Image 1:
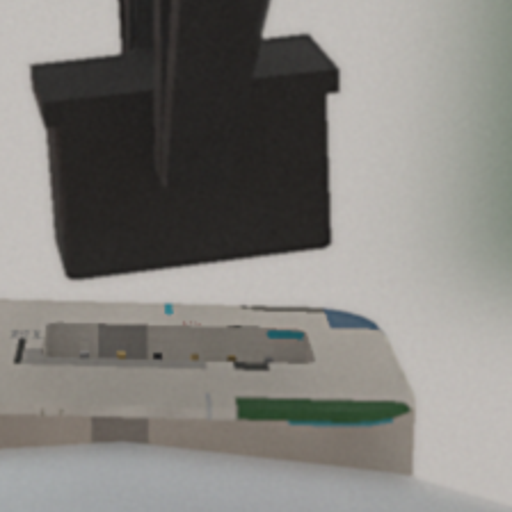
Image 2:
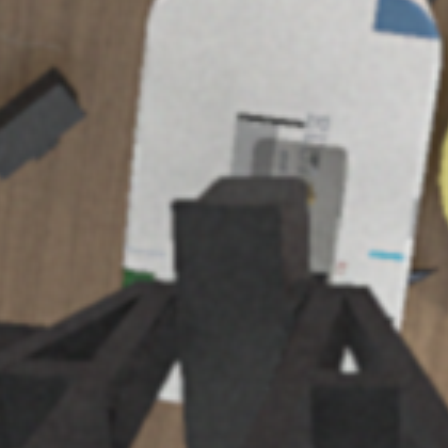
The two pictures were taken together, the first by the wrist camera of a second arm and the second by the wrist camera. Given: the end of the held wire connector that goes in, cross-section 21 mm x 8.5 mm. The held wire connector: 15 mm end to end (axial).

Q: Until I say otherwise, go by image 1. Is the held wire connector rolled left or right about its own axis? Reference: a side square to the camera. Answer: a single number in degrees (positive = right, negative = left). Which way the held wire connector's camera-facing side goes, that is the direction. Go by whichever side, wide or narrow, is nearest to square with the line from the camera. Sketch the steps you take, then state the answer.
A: Across its leading end, its midline runs from (59, 260) to (320, 227)
Square to the camera, that would run from (58, 250) to (324, 237)
So it's rolled about 10° right
=> 10
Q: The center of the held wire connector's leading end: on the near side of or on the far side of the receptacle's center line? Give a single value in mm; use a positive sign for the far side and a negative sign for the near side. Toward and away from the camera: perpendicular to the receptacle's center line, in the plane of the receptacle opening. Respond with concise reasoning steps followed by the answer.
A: Image 1: leading end at (191, 243), receptacle at (177, 342)
Image 2: leading end at (266, 290), receptacle at (289, 249)
Let g be the gap along the axis, d the offset away from image 1's camera, and s the offset to the right in image 1
s ≈ 0.9 mm
In image 1 it looks 7.7 mm out along the axis: 0.95 g + 0.3 d = 7.7
In image 2 it looks -2.1 mm across the axis (right is positive): 0.99 d - 0.15 s = -2.1
Solving: g = 8.7 mm, d = -2.0 mm
=> -2.0
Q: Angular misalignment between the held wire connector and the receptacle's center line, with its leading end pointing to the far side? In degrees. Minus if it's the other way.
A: 11
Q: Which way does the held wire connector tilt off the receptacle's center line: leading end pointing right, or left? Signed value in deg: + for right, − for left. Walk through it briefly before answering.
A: Leading end at (191, 243)
10 mm back along its center line: (184, 126)
If it were straight, that would be at (194, 119)
The difference has a component of 10.2 px left
At about 12.87 px/mm, that's 10.2 / 12.87 = 0.8 mm
Its tail end leans asin(0.8 / 10) = 5° that way, so its leading end points right
=> 5
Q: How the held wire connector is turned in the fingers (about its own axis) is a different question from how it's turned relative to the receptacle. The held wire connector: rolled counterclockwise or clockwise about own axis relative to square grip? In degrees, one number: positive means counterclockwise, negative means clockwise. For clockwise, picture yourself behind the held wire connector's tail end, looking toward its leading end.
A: 0
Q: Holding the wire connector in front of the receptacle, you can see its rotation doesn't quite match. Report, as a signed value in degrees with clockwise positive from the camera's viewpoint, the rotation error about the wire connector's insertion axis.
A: -9 degrees
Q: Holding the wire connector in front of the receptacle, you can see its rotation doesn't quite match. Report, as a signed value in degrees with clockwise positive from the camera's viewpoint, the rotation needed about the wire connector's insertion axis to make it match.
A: +9 degrees
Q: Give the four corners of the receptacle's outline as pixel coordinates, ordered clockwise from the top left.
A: (46, 322), (305, 329), (316, 364), (40, 356)
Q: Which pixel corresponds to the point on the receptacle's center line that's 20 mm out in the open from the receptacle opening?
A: (184, 98)
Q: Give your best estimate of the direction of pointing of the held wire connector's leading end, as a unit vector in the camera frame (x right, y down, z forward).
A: [0.06, 0.96, 0.28]
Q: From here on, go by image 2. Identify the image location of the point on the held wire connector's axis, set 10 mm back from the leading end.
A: (243, 322)
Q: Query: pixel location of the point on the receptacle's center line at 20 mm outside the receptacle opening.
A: (289, 335)
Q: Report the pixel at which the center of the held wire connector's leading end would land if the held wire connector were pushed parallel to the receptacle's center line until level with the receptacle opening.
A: (267, 255)
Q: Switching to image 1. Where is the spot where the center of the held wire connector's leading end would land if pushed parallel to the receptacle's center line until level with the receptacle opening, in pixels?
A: (188, 350)
